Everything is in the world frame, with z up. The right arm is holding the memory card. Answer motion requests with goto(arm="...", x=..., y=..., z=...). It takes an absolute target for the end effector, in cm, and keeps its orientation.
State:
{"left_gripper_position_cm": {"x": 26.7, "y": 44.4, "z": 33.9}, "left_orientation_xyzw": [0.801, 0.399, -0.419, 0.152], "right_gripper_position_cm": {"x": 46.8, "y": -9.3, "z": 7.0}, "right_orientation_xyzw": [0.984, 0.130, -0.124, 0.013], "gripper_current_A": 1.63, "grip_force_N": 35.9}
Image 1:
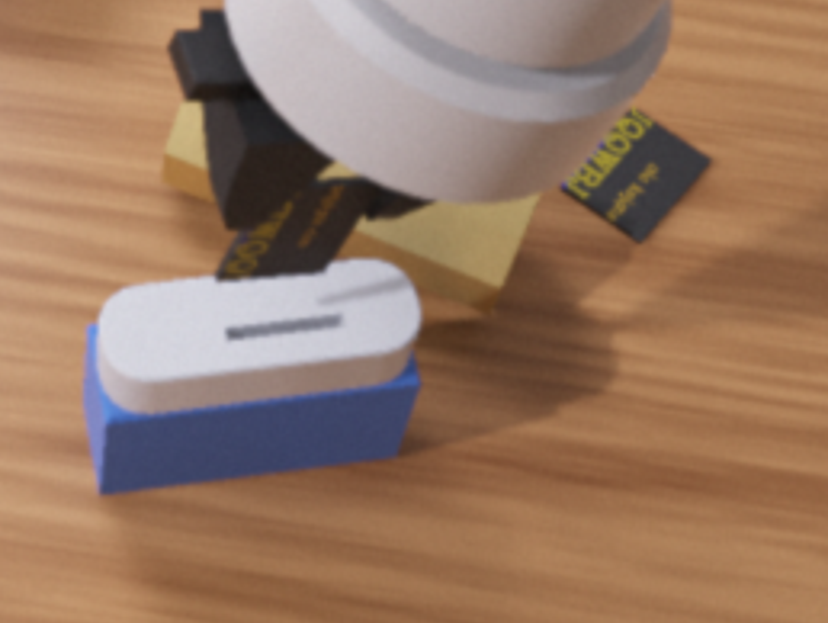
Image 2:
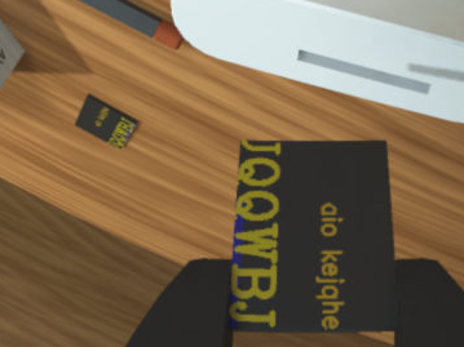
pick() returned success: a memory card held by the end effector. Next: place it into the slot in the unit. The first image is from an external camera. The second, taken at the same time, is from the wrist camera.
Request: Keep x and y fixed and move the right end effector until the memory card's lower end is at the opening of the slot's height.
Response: goto(arm="right", x=46.8, y=-9.3, z=5.1)
